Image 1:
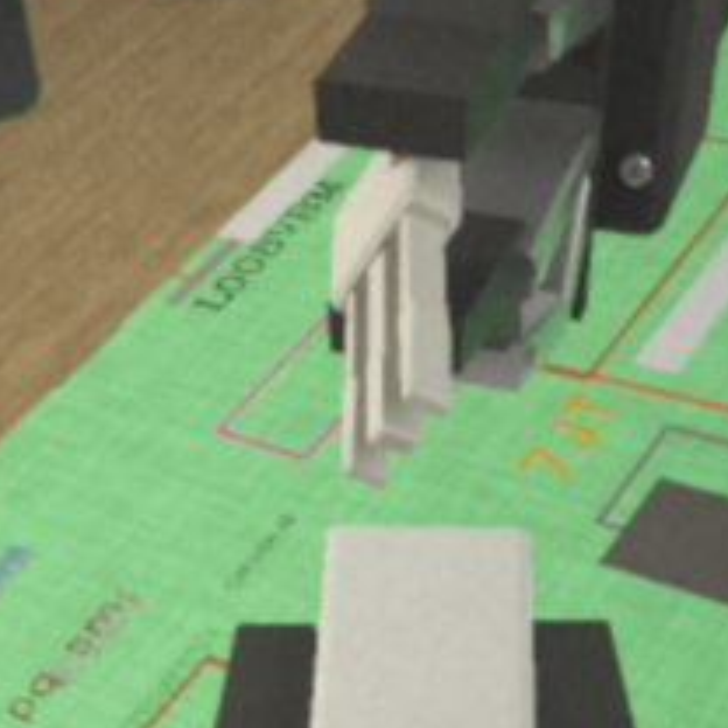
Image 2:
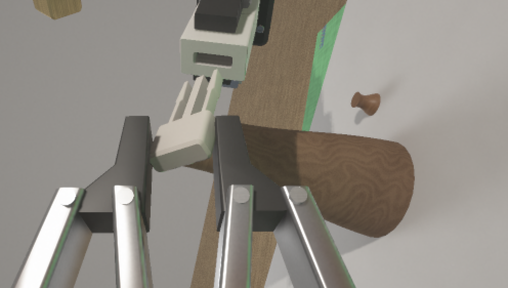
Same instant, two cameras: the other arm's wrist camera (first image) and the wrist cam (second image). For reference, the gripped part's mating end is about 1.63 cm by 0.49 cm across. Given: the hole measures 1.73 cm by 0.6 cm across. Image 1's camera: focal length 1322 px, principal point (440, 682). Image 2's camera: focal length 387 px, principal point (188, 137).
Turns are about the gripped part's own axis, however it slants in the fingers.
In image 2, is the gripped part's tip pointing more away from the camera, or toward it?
away
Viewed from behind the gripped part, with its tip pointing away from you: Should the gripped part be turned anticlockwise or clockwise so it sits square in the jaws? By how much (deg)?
clockwise, 30°
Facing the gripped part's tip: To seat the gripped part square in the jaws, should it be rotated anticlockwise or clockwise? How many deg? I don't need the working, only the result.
anticlockwise, 30°
